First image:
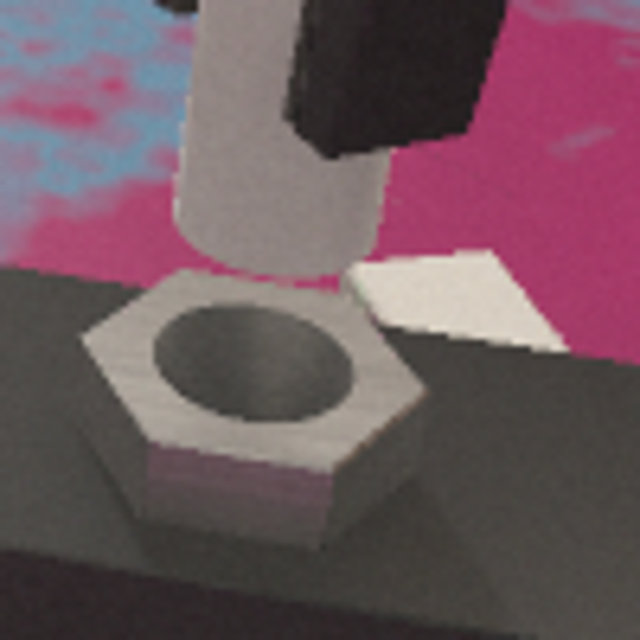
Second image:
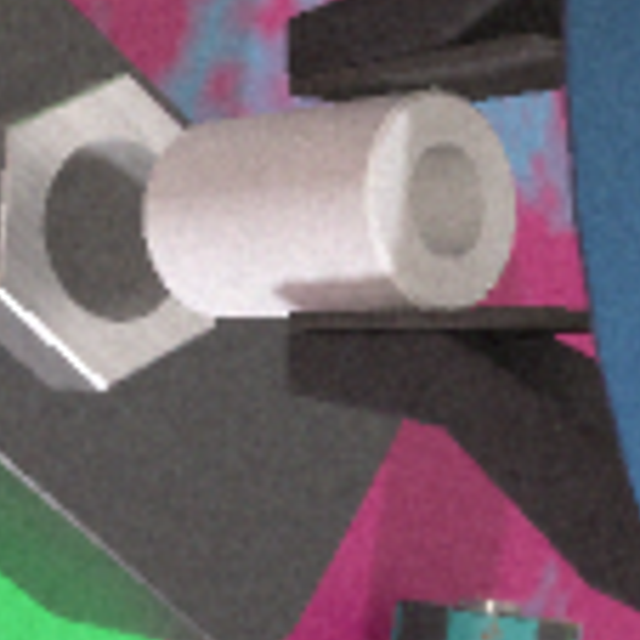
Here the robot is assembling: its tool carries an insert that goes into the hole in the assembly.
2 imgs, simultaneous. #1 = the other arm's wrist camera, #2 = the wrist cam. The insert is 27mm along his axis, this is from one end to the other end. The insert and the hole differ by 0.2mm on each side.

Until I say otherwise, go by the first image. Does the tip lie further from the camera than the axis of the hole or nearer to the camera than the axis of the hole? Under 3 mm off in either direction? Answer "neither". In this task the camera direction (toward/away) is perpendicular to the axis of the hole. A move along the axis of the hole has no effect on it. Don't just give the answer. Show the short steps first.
The first image: tip at (274, 221), hole at (253, 362)
The second image: tip at (219, 219), hole at (118, 229)
Let g be the gap along the axis, d the offset away from the first image's camera, and s the offset to the right in the first image
s ≈ 0.0 mm
In the first image it looks 11.6 mm out along the axis: 0.81 g + 0.59 d = 11.6
In the second image it looks 8.6 mm out along the axis: 0.6 g - 0.56 d - 0.58 s = 8.6
Solving: g = 14.3 mm, d = 0.0 mm
So: neither
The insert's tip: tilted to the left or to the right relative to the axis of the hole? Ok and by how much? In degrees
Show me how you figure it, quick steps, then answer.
Tip at (274, 221)
10 mm back along its center line: (289, 117)
If it were straight, that would be at (290, 118)
The difference has a component of 0.2 px to the left
At about 12.94 px/mm, that's 0.2 / 12.94 = 0.0 mm
Its tail end leans asin(0.0 / 10) = 0° that way
So: 0 degrees
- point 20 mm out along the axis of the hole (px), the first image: (283, 163)
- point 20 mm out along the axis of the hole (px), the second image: (262, 215)
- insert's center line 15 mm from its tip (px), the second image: (340, 209)
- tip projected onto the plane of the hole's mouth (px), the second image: (119, 229)
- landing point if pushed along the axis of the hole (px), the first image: (252, 362)
